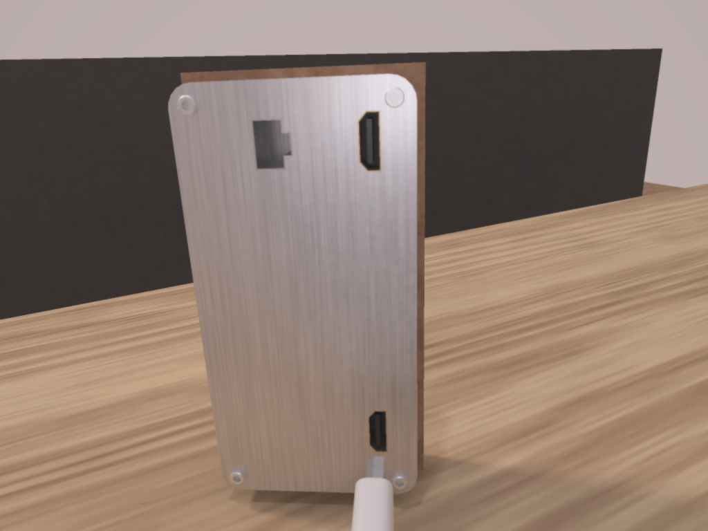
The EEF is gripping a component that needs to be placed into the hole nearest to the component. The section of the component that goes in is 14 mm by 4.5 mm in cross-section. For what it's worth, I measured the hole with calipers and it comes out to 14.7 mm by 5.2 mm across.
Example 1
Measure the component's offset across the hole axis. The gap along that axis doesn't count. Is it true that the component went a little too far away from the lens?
No

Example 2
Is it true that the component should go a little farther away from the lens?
Yes

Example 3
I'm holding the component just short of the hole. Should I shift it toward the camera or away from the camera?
I should shift it away from the camera.

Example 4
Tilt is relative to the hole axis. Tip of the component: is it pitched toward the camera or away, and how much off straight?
Toward, 7°

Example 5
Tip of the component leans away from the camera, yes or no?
No

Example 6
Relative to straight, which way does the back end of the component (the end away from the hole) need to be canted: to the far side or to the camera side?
Camera side
